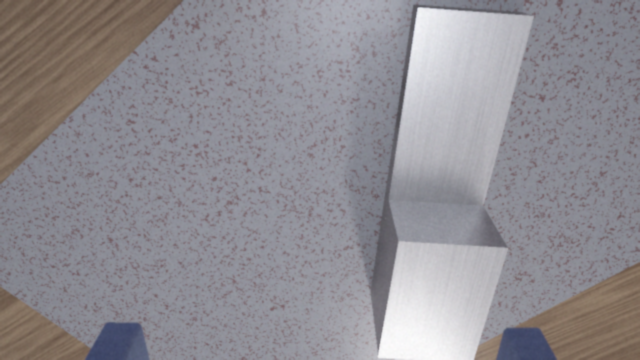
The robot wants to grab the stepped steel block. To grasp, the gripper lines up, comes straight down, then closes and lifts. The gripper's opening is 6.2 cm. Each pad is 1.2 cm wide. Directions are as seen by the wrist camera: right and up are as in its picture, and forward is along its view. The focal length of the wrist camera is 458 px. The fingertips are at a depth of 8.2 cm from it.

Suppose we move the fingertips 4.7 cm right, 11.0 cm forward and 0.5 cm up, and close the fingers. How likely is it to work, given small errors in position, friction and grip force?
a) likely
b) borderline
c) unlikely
a

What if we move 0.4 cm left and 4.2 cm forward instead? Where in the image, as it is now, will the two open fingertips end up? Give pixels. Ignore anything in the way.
(194, 292) and (422, 295)

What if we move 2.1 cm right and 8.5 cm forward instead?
(294, 263) and (464, 265)
